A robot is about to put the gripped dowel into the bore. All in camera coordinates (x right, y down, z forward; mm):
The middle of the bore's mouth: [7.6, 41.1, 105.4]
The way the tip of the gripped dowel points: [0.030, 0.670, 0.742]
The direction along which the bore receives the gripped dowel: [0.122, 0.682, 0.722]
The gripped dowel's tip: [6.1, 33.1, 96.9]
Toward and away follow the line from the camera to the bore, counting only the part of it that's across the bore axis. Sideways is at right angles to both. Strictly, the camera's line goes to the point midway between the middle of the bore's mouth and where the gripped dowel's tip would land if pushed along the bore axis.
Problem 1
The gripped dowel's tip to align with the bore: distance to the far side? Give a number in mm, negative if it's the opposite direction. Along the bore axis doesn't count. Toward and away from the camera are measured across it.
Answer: 0.0
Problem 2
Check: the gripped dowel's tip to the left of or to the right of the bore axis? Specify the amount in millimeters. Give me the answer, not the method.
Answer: left, 0.1 mm
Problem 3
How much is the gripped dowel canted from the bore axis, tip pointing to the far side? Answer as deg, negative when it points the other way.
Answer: +2
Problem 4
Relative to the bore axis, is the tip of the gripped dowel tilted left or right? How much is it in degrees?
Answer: left, 5°
